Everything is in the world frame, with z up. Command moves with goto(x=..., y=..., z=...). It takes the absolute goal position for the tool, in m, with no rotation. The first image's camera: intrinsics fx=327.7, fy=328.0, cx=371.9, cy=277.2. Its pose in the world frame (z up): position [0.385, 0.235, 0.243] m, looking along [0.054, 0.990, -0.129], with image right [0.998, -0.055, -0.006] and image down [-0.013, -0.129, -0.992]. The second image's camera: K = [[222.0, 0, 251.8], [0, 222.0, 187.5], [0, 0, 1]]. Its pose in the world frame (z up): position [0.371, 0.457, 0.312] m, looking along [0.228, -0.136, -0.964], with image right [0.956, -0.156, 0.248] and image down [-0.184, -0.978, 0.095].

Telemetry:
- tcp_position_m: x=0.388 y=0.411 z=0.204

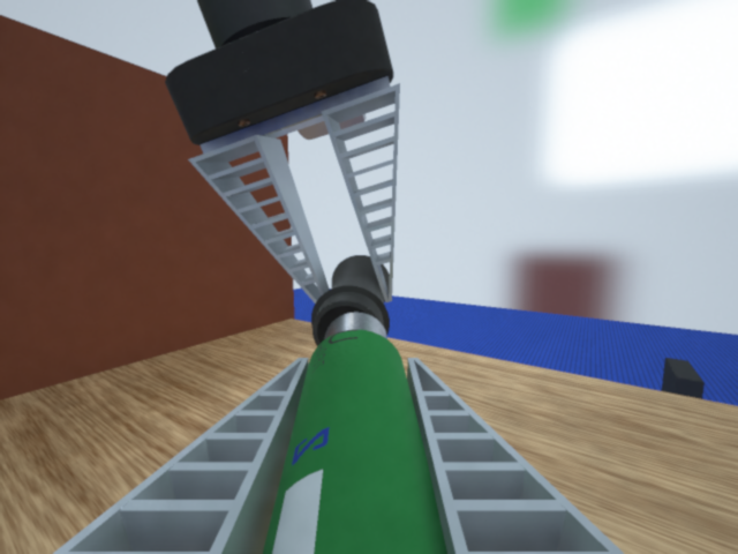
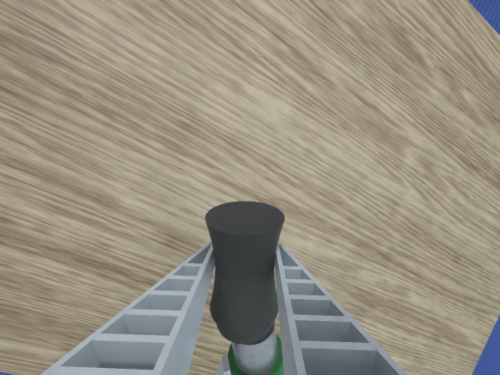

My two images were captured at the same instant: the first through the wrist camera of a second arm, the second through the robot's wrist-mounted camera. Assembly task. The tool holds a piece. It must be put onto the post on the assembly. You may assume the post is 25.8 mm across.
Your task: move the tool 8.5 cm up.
goto(x=0.388, y=0.411, z=0.289)
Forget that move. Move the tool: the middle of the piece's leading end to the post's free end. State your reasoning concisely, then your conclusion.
Now at x=0.388 y=0.411 z=0.204
Move by x=0.004 y=-0.006 z=-0.002
x: 0.388 + 0.004 = 0.392
y: 0.411 - 0.006 = 0.405
z: 0.204 - 0.002 = 0.202
Answer: goto(x=0.392, y=0.405, z=0.202)
